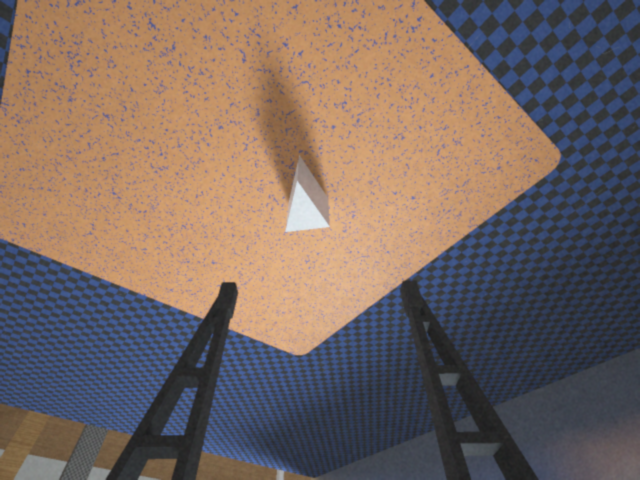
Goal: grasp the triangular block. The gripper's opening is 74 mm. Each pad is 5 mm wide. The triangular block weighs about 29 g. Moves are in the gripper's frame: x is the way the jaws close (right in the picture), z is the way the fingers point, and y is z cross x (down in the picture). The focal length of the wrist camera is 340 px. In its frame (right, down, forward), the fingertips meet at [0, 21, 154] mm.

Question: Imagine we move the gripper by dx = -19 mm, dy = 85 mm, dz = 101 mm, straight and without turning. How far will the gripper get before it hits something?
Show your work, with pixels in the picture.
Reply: Path of the gripper's tip: [319, 286] to [296, 264]
Height above the table: 150 mm to 49 mm
Nothing is in the way.
Answer: All the way

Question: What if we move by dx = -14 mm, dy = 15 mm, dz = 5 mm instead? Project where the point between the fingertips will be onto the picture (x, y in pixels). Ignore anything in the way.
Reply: [290, 299]

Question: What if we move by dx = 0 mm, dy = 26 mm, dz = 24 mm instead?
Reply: [319, 286]
